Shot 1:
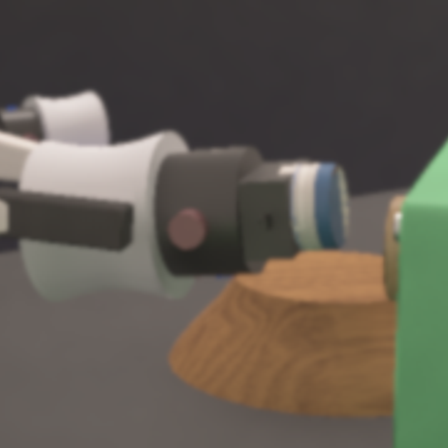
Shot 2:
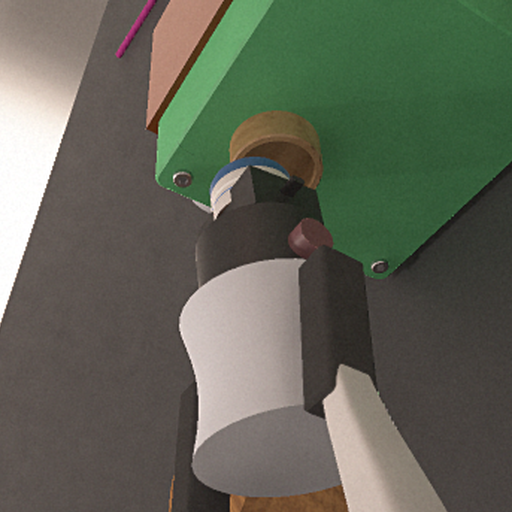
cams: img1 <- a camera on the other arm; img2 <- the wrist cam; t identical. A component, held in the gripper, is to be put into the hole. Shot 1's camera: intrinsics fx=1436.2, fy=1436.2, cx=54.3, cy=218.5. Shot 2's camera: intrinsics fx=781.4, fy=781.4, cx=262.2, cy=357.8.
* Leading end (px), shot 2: (250, 186)
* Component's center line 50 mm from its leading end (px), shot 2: (286, 397)

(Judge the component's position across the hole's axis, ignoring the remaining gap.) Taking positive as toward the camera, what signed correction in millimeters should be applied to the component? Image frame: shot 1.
-3.1 mm

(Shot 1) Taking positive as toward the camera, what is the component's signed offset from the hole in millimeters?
+3.1 mm
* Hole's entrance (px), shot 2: (276, 173)
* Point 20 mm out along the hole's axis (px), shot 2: (281, 238)
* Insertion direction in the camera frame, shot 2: [-0.04, -0.80, 0.60]
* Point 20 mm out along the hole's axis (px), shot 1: (289, 241)
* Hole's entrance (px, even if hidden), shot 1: (391, 248)

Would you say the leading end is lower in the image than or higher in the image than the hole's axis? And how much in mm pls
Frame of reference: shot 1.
Higher, 7.4 mm
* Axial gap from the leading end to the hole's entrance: 10.2 mm
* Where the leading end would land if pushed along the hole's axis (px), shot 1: (391, 209)
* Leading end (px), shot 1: (338, 206)
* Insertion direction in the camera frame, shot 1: [0.93, 0.06, -0.37]

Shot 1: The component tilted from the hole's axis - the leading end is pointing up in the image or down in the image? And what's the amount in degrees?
Up, 6°

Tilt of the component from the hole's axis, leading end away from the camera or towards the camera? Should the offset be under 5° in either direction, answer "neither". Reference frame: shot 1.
neither
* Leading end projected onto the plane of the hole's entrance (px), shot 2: (248, 154)
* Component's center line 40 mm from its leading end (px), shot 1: (145, 216)

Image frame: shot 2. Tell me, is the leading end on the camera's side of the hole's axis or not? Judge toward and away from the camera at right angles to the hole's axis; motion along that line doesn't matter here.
Yes

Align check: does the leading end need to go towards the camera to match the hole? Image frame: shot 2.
No

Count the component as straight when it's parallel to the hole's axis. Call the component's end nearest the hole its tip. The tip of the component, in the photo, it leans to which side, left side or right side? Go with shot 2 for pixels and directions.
left

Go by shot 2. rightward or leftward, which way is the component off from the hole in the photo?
leftward

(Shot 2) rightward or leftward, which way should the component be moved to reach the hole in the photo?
rightward
